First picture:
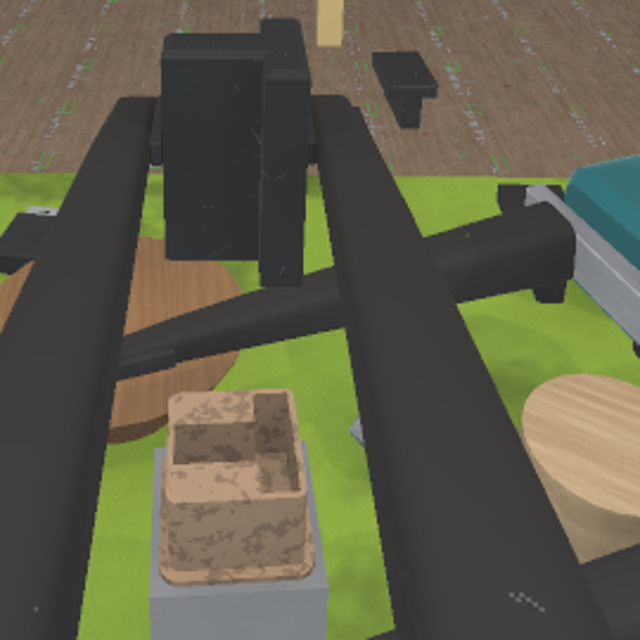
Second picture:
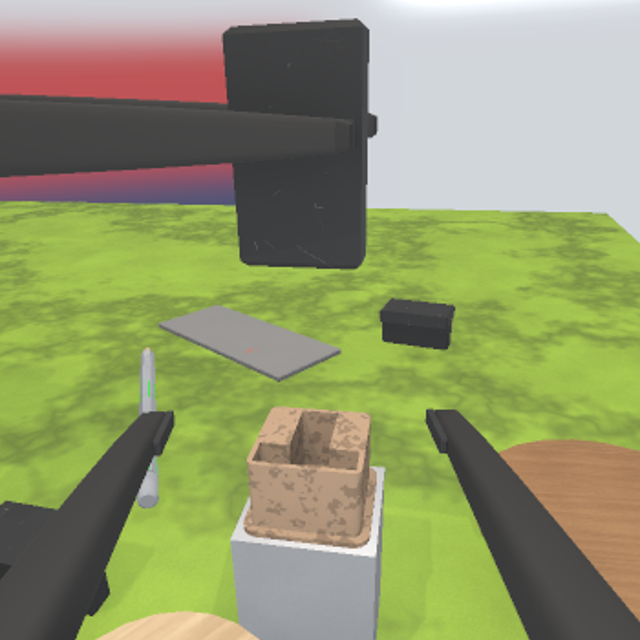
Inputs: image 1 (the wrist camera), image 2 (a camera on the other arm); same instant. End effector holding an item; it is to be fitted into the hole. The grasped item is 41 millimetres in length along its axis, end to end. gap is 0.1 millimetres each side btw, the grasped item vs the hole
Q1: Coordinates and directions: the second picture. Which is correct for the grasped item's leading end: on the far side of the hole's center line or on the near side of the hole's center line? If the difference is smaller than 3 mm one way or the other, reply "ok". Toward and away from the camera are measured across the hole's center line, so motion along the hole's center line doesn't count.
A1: ok
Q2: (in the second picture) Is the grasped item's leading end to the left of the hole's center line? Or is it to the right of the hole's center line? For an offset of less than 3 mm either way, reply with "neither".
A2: neither
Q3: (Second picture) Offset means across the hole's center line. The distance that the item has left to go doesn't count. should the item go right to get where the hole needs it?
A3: no
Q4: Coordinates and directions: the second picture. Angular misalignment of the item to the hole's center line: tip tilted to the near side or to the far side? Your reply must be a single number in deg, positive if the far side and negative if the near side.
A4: 1
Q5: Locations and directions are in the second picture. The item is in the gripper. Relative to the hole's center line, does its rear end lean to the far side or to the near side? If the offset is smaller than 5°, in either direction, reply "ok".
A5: ok
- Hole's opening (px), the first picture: [233, 441]
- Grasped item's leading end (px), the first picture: [232, 248]
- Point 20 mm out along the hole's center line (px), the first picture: [233, 361]
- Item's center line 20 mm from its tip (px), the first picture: [232, 152]
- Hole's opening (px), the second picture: [312, 436]
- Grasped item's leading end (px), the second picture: [312, 253]
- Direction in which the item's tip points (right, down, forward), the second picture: [0.03, 0.91, 0.42]
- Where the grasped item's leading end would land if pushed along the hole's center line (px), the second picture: [316, 436]
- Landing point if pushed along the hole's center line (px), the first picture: [233, 437]
